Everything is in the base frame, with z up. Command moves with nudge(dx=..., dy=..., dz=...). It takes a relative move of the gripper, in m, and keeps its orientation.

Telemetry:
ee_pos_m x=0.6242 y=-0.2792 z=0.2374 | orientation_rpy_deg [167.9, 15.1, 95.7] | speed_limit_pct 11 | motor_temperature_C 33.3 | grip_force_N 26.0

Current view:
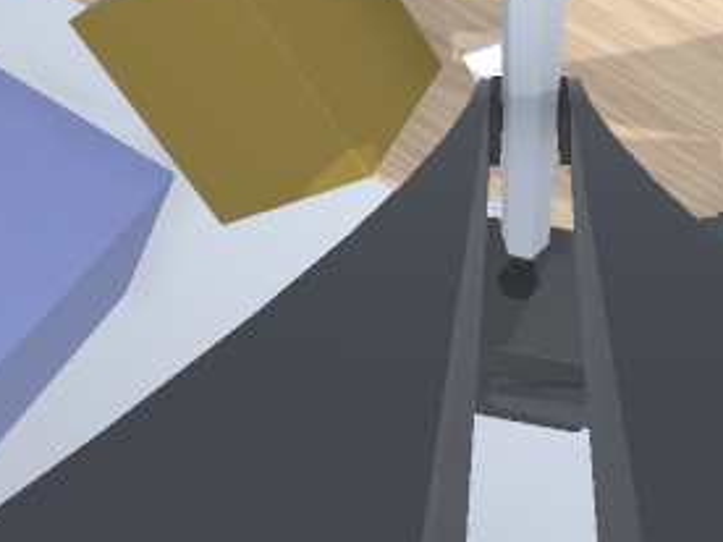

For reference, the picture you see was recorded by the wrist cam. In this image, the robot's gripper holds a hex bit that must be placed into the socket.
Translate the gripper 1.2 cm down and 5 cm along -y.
nudge(dx=0.0000, dy=-0.0500, dz=-0.0120)
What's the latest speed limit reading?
11%
